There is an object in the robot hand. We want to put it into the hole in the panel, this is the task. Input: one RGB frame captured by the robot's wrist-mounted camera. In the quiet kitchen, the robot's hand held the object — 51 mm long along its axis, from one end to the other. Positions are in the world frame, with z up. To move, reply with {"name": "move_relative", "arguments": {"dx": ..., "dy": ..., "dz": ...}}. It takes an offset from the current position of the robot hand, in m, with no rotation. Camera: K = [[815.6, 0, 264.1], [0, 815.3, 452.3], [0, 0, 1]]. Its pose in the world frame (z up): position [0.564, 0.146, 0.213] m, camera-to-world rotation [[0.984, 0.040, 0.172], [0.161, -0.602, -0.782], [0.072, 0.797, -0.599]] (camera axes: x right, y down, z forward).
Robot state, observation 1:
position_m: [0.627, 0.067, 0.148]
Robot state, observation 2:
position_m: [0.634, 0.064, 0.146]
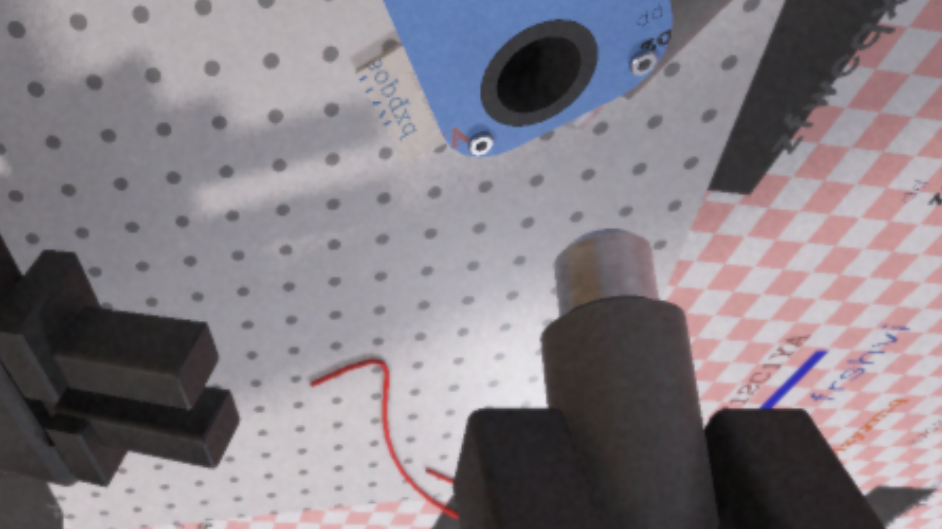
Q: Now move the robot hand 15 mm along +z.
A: {"name": "move_relative", "arguments": {"dx": 0.000, "dy": 0.000, "dz": 0.015}}
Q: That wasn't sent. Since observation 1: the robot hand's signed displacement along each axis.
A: [0.007, -0.003, -0.002]
